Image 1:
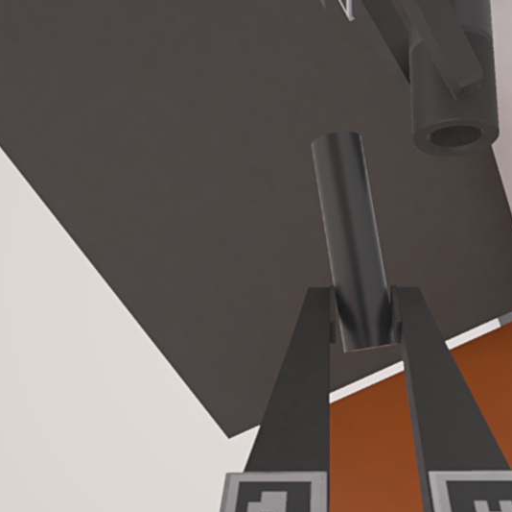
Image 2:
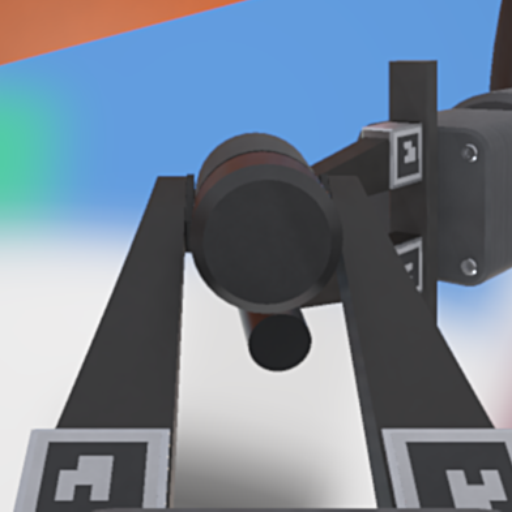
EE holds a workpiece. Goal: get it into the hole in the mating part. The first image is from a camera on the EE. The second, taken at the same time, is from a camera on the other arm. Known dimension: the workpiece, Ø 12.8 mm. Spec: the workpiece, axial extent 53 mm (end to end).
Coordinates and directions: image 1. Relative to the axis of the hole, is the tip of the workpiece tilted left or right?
Left
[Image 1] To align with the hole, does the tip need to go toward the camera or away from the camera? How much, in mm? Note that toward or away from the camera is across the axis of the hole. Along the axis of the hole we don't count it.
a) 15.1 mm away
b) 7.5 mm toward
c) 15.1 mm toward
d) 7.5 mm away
d
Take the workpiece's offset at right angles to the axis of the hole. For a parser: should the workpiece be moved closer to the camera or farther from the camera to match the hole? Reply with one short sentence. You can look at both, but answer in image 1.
It should be moved farther from the camera.
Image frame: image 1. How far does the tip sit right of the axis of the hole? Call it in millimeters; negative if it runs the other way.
-30.5
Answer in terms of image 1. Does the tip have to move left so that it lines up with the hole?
No
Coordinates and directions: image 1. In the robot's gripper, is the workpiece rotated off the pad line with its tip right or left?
Left
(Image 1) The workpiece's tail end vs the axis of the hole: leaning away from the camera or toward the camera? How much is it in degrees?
6 degrees away
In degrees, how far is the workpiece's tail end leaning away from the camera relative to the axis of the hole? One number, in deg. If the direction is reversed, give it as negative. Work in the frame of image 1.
6
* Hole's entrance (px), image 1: (455, 139)
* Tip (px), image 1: (336, 141)
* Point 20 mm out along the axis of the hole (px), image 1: (459, 212)
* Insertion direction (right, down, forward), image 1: [0.00, -0.97, 0.23]
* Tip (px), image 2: (280, 343)
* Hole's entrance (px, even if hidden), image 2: (254, 190)
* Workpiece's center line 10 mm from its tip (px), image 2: (272, 319)
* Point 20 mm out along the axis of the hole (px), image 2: (250, 173)
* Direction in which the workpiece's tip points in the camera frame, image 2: [0.10, 0.28, -0.96]
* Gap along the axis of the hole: 2.4 mm
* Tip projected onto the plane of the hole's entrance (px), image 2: (280, 347)
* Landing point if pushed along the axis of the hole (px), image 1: (336, 132)
